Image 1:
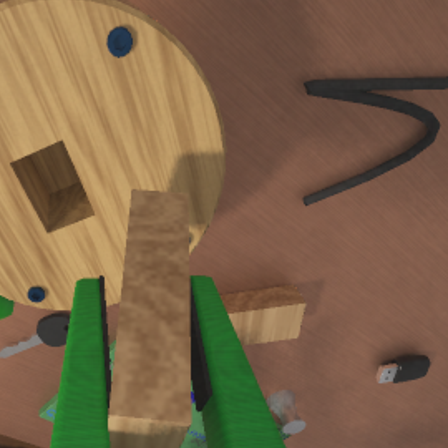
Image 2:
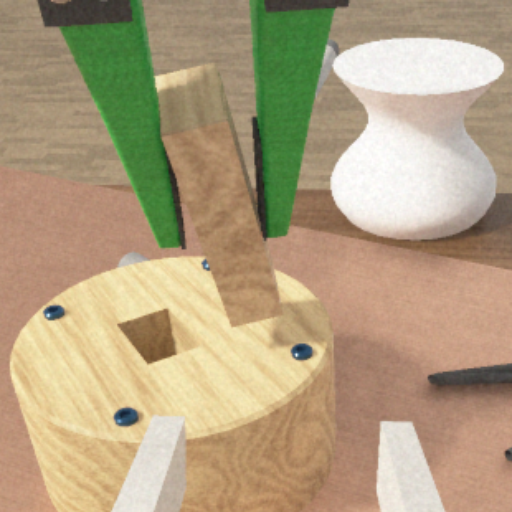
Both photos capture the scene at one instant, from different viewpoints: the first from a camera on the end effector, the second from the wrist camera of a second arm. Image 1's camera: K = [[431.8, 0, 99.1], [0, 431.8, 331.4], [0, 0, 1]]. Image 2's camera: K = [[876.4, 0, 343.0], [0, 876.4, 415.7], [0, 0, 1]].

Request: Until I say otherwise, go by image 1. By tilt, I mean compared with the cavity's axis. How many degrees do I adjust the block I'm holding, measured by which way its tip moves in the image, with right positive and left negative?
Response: -12°
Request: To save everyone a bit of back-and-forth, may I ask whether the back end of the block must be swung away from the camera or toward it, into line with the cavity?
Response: Toward
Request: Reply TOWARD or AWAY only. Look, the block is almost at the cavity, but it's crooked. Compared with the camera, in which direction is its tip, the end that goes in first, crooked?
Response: TOWARD
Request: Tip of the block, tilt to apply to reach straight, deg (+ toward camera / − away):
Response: -13°
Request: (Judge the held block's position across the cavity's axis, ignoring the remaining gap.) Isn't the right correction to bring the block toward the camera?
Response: Yes
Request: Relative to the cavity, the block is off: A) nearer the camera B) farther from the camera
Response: B
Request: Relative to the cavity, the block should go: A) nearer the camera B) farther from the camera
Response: A
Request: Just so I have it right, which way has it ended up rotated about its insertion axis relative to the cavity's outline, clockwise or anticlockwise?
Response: Clockwise
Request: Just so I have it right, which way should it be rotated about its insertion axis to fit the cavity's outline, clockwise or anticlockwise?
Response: Anticlockwise
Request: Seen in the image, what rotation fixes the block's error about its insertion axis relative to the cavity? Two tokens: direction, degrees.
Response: anticlockwise 22
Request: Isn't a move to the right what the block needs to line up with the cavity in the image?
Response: No
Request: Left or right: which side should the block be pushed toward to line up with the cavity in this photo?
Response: left
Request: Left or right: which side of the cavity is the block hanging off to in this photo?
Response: right
